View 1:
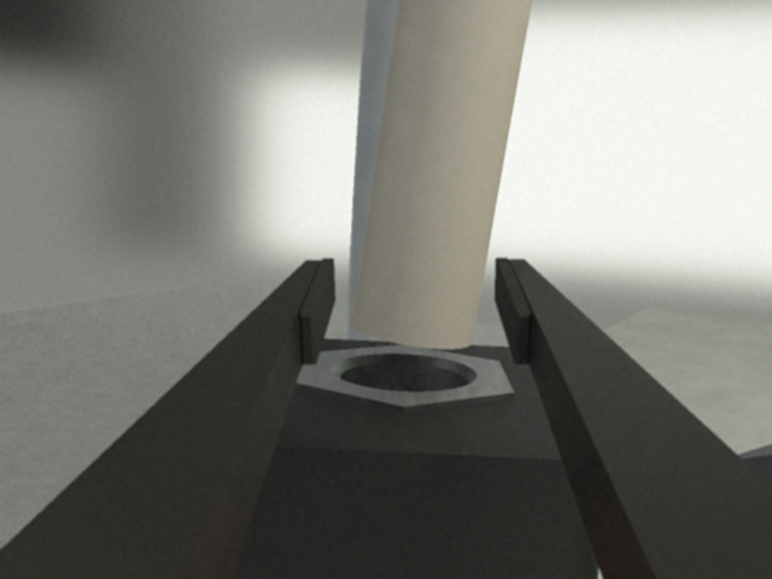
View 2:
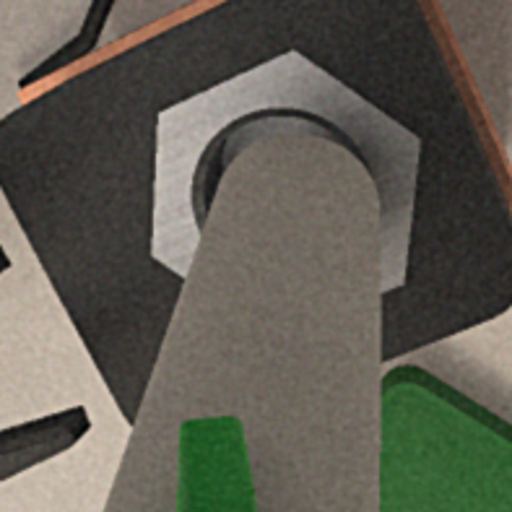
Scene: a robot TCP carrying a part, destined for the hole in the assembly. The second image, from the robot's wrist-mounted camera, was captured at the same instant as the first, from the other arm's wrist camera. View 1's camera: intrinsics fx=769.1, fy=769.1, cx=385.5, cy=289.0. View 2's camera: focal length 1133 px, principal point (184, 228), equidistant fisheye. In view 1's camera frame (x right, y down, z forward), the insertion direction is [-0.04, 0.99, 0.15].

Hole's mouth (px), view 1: (404, 370)
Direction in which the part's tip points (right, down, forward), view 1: [-0.15, 0.97, 0.17]
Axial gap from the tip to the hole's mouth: 8.9 mm
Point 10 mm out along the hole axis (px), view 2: (276, 214)
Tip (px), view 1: (411, 331)
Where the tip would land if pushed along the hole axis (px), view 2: (301, 198)
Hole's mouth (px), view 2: (282, 199)
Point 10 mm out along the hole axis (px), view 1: (406, 329)
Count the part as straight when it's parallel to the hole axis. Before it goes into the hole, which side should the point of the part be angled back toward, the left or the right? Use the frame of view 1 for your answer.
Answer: It should be angled back toward the right.
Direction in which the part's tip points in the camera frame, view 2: [0.15, -0.39, 0.91]
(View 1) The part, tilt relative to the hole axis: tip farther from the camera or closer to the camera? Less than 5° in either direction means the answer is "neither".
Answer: neither
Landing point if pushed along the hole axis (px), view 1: (410, 367)
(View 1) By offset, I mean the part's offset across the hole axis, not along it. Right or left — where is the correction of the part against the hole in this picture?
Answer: Left
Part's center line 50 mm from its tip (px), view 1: (445, 121)
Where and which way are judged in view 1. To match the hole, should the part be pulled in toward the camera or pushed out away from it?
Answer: Pulled in
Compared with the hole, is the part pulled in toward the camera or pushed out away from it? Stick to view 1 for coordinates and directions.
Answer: Pushed out
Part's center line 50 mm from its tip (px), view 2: (273, 349)
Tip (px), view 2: (297, 212)
